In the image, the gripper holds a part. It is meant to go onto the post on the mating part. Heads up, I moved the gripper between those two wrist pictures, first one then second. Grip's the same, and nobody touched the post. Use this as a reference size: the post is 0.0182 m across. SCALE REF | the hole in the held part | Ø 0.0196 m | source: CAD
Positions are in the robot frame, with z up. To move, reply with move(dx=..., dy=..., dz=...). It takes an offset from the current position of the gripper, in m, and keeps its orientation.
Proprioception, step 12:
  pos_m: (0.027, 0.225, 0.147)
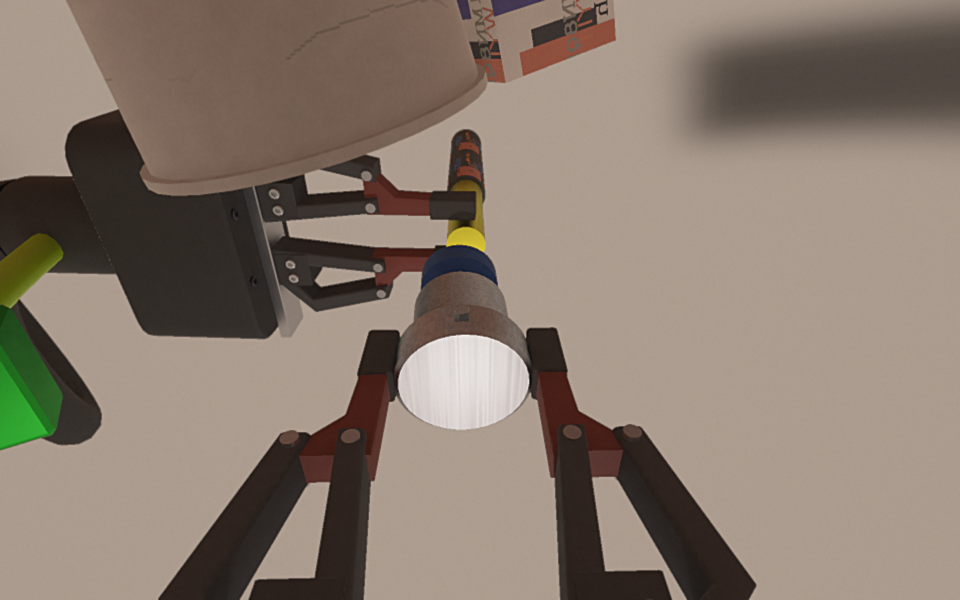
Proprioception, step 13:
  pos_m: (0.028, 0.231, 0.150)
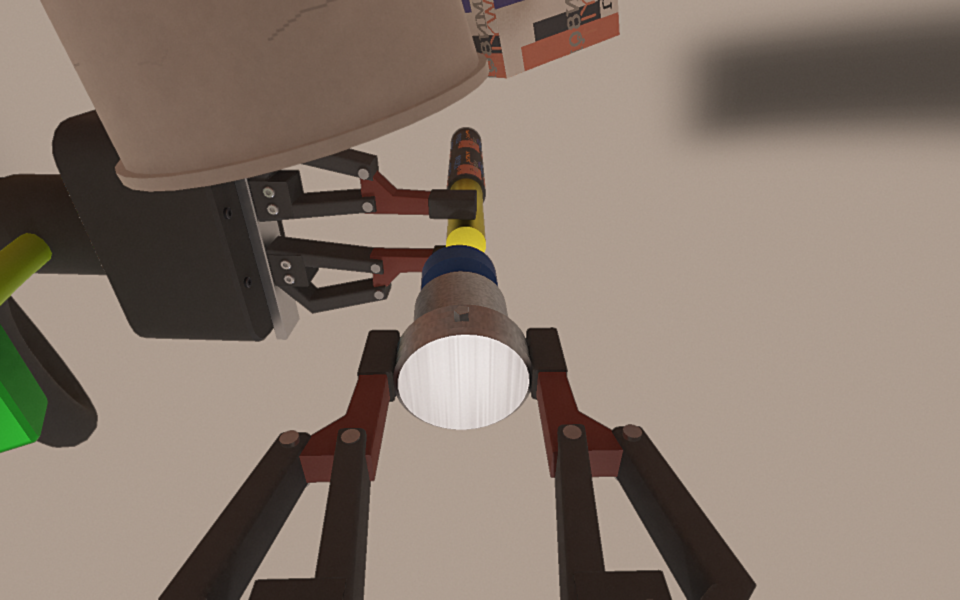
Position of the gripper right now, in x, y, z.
(0.028, 0.231, 0.150)

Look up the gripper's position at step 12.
(0.027, 0.225, 0.147)
